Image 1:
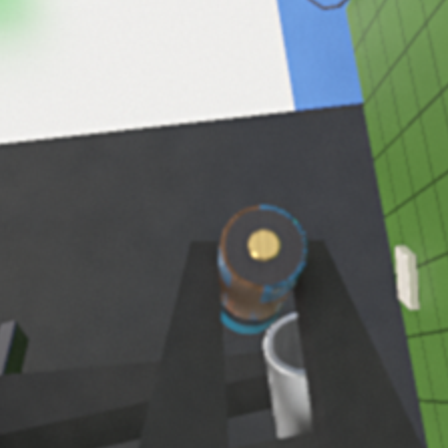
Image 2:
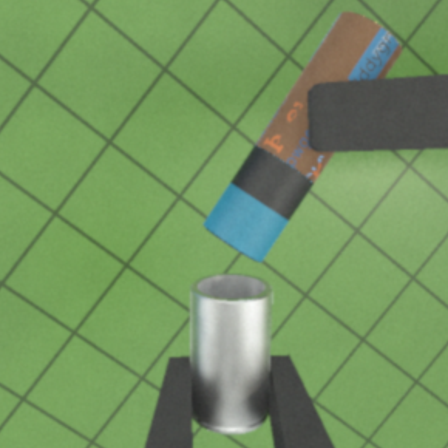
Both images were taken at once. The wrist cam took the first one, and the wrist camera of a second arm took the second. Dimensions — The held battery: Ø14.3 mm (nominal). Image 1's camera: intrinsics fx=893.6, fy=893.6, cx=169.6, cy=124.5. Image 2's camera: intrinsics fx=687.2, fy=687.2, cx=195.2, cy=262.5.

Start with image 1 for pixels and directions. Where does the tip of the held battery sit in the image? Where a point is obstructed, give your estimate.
x=247, y=300
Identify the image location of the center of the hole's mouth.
x=306, y=342
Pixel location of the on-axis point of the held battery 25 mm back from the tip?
x=255, y=277
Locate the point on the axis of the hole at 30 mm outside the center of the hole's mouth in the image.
x=295, y=243
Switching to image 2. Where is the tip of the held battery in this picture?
x=231, y=244
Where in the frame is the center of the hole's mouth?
x=231, y=286
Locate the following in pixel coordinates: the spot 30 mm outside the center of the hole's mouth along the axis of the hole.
x=233, y=154
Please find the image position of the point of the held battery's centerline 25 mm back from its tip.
x=300, y=140
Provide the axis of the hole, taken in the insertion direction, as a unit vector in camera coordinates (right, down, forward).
[0.00, 0.95, 0.32]
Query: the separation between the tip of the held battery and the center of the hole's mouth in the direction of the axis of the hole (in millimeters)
13.5
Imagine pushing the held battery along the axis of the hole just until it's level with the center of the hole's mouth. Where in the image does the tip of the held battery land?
x=230, y=305
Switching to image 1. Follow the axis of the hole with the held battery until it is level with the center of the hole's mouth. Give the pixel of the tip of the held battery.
x=254, y=342
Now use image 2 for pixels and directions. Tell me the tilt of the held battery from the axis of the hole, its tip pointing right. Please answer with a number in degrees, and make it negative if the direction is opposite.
-33
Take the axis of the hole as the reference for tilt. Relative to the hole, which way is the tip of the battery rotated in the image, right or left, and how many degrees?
Left, 33 degrees
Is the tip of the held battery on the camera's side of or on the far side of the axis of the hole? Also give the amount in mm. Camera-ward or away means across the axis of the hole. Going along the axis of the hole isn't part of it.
11.5 mm to the camera's side
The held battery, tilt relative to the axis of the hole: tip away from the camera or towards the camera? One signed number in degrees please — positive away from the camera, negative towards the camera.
-12
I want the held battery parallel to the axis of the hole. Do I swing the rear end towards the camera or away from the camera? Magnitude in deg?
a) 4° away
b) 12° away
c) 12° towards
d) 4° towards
c
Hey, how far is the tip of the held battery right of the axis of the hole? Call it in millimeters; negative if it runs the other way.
-0.1
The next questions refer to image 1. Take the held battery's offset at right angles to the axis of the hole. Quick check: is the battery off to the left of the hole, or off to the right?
It's off to the left.
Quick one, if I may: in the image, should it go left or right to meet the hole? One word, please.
right
